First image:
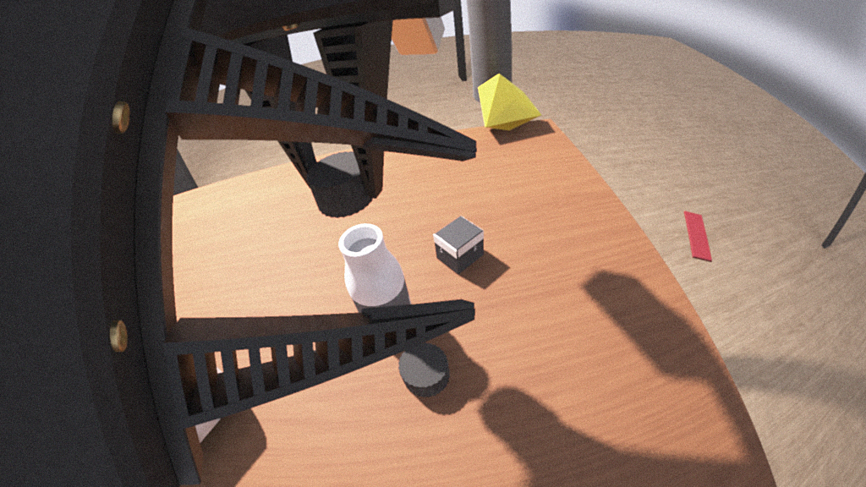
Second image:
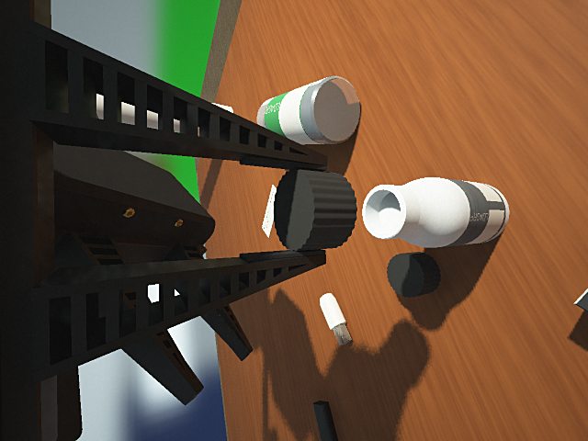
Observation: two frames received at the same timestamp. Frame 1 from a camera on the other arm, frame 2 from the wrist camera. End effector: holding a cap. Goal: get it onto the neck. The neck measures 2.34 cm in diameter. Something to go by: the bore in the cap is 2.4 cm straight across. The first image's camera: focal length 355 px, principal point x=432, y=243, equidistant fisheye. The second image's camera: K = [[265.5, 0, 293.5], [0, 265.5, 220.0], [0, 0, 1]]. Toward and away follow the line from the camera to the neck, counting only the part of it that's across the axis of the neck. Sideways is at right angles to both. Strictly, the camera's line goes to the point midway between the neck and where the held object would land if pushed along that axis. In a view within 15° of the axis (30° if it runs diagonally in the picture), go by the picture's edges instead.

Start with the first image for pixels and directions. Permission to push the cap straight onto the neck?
Yes. It's lined up and straight, so guide it straight on.
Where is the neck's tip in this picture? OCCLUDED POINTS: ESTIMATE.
x=360, y=239
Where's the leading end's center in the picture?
x=346, y=198
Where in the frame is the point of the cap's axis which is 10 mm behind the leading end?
x=340, y=180
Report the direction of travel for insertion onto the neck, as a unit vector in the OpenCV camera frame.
[0.10, 0.69, 0.72]
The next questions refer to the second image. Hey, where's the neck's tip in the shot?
x=381, y=212
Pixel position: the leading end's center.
x=330, y=210
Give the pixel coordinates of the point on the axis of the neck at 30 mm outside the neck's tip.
x=325, y=211
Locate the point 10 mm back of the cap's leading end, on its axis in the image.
x=308, y=210
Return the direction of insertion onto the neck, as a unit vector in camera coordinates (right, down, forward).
[0.86, -0.01, 0.51]
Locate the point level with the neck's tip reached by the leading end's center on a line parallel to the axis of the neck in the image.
x=381, y=211
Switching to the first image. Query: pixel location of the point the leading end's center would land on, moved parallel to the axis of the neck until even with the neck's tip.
x=360, y=238
